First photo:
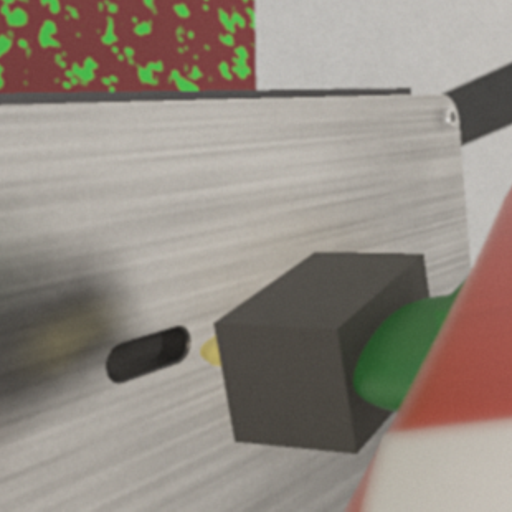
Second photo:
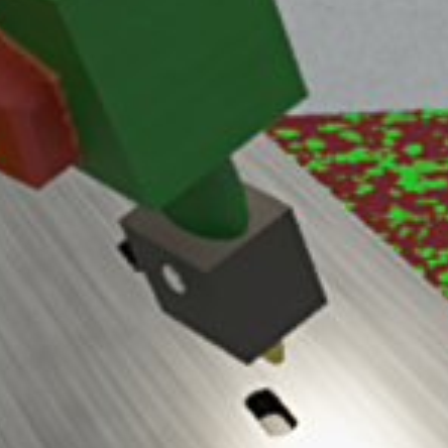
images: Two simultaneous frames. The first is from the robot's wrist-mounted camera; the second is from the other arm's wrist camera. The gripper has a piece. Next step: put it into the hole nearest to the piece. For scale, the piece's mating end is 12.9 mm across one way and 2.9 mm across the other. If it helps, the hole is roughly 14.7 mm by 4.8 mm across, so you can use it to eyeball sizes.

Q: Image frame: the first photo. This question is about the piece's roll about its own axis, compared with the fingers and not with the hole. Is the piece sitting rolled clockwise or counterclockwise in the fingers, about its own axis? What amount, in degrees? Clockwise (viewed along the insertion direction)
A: clockwise, 2°

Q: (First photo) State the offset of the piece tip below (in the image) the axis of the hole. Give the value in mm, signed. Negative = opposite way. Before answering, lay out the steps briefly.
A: Tip at (224, 336), hole at (150, 353)
Gap along the axis ≈ 12.2 mm
Pushed straight in, it lands at (159, 336)
Its miss has a component of 17.2 px up in the image
Scale that way ≈ 7.31 px/mm
Offset = 17.2 / 7.31 = 2.4 mm
Answer: -2.4

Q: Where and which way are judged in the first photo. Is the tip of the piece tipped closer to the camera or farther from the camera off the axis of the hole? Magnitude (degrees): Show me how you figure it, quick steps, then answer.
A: If it were straight, the piece would be seen about 47° from end-on
It's seen about 52° from end-on
Its rear end leans 52 - 47 = 5° farther from the camera, so its tip points closer to the camera
Answer: closer, 5°

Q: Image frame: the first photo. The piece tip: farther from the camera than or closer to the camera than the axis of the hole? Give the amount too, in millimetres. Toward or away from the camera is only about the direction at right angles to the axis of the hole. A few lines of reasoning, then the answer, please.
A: The first photo: tip at (224, 336), hole at (150, 353)
The second photo: tip at (262, 351), hole at (271, 412)
Let g be the gap along the axis, d the offset away from the first photo's camera, and s the offset downward in the first photo
s ≈ -2.4 mm
In the first photo it looks 9.3 mm out along the axis: 0.69 g + 0.72 d + 0.01 s = 9.3
In the second photo it looks 9.3 mm out along the axis: 0.82 g - 0.57 d + 0.03 s = 9.3
Solving: g = 12.3 mm, d = 1.2 mm
Answer: farther, 1.2 mm

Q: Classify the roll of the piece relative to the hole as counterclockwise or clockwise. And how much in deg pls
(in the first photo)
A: counterclockwise, 13°

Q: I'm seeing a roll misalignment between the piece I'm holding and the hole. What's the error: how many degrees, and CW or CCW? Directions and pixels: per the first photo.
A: 13° CCW
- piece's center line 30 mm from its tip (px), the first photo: (414, 347)
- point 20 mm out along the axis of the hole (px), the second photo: (232, 311)
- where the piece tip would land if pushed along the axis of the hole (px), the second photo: (285, 412)

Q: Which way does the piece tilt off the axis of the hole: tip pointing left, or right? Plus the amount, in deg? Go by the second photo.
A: right, 2°

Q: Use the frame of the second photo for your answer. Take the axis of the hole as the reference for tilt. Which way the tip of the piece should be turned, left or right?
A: It should be turned to the left.
